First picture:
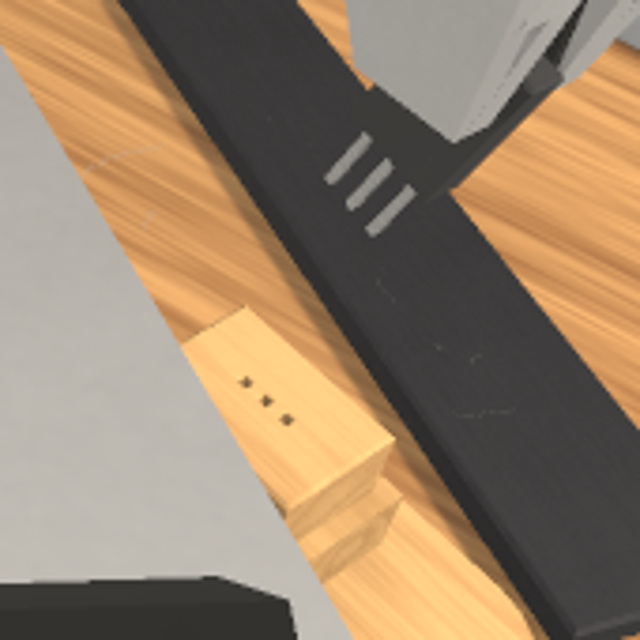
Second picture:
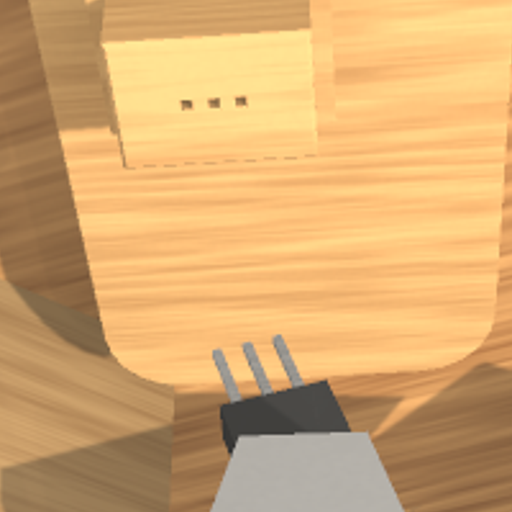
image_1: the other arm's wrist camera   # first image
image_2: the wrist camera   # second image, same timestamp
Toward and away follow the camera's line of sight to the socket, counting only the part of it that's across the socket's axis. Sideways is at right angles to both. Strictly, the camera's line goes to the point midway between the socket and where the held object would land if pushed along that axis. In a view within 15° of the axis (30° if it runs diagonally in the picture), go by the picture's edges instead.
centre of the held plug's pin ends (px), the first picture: [351, 205]
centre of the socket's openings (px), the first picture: [265, 399]
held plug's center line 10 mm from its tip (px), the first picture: [417, 133]
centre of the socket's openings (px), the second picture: [213, 104]
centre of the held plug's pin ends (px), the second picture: [246, 345]
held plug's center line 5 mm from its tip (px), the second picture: [264, 385]
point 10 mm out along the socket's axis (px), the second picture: [211, 172]
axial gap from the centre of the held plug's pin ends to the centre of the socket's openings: 29.5 mm
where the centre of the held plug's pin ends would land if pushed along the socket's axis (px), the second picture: [246, 124]
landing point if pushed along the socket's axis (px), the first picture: [269, 433]
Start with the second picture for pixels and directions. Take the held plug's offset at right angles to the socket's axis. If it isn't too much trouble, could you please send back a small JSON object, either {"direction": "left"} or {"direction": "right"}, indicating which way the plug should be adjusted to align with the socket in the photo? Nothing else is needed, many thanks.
{"direction": "left"}
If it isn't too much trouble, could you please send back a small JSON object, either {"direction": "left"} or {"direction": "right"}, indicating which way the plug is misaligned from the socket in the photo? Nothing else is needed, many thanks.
{"direction": "right"}
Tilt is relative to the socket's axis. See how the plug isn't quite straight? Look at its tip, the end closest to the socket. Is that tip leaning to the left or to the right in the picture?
Left
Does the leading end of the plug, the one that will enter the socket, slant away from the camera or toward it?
away
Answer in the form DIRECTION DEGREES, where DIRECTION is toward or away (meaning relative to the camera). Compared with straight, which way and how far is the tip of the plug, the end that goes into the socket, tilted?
away 5
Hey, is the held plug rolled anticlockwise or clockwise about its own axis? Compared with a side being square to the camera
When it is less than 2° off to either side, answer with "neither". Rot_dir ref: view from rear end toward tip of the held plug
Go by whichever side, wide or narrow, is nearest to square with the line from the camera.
clockwise
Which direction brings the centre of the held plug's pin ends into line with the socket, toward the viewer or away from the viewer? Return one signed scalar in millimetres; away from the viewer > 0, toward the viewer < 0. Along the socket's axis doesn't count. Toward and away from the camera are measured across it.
-2.1
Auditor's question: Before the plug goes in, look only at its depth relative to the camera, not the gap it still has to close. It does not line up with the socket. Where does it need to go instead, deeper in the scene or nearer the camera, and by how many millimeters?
Nearer the camera, 2.1 mm
